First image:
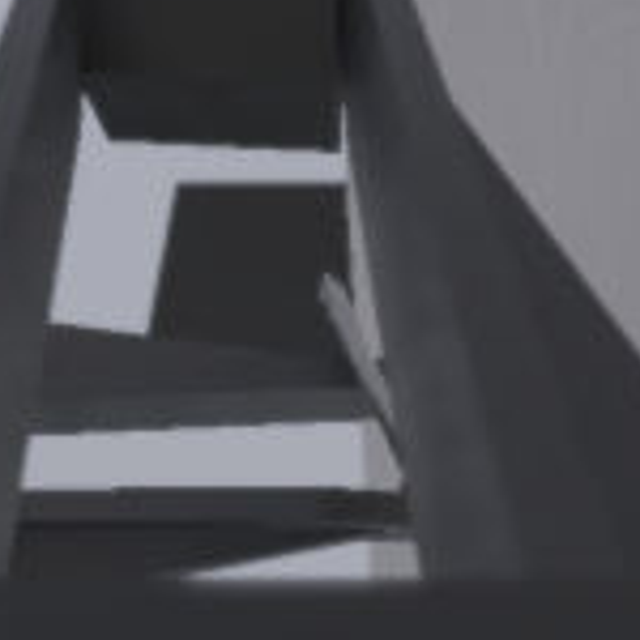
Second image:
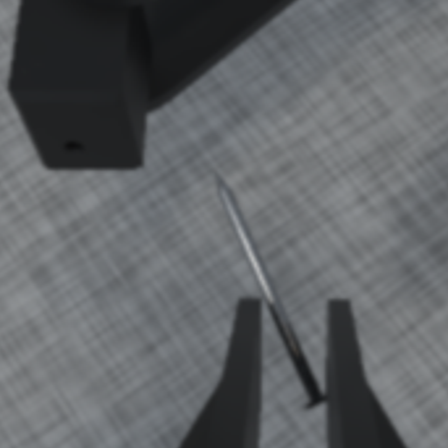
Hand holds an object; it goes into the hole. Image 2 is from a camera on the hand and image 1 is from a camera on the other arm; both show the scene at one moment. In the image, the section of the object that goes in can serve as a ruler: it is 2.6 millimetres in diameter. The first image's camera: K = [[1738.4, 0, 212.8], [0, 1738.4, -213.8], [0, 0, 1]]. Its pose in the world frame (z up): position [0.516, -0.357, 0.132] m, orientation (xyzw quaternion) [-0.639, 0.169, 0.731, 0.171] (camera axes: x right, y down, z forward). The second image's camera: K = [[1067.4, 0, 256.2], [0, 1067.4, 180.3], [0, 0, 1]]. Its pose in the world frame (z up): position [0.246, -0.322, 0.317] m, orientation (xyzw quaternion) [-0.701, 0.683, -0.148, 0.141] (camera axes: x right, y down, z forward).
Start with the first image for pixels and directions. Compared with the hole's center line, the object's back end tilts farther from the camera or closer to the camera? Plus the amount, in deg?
closer, 28°

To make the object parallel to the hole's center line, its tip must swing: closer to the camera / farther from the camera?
closer

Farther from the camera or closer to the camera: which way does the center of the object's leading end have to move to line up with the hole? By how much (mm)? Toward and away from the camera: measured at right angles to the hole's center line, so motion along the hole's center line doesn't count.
farther, 25.0 mm

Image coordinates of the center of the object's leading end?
[324, 273]

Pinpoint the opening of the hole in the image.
[257, 64]

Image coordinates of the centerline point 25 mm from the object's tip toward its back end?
[383, 406]

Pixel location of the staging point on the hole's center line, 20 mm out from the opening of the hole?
[268, 116]

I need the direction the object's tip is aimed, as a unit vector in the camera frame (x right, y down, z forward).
[-0.31, -0.78, -0.54]

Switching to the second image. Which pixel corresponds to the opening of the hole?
[73, 147]

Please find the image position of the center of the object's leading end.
[215, 172]

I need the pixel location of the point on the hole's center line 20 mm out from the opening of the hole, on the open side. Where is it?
[61, 257]

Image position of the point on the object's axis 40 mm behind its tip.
[309, 384]

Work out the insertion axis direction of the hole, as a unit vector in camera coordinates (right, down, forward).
[0.02, -0.90, 0.43]

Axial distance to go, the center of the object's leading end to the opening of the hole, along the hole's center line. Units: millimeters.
0.2 mm

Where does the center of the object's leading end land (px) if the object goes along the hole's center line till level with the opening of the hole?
[215, 171]

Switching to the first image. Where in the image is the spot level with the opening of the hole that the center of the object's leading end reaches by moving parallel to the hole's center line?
[324, 273]

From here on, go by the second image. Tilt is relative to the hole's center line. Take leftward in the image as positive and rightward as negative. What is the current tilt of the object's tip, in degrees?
27°

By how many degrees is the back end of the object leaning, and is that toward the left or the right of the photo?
27°, toward the right.

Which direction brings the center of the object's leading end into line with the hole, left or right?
left

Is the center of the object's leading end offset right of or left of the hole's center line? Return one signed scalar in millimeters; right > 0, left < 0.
24.6
